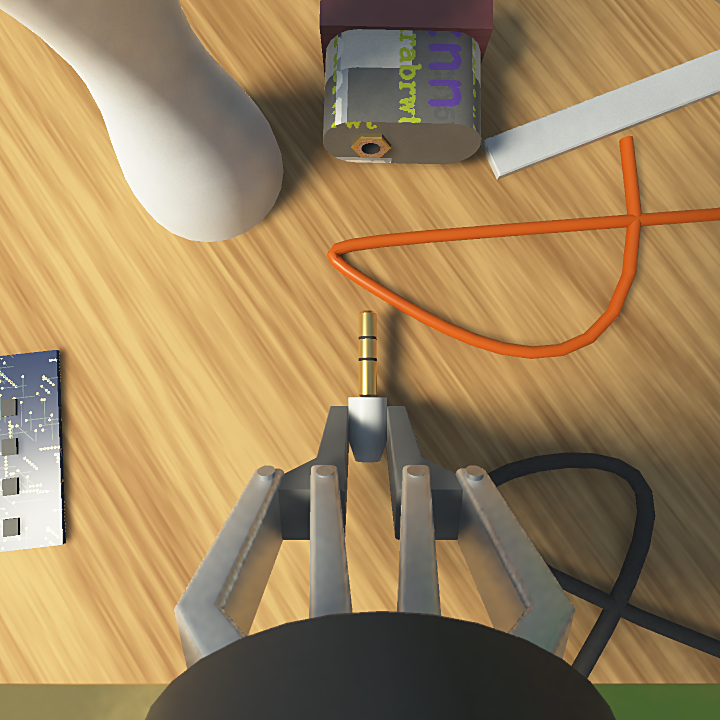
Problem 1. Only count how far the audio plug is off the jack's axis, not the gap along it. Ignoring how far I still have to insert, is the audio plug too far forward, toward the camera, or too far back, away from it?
It's too far back.

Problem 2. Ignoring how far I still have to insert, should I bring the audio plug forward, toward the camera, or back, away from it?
I should bring it forward.

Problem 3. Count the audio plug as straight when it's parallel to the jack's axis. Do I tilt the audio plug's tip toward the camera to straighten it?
No.

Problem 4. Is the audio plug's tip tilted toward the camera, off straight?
Yes.
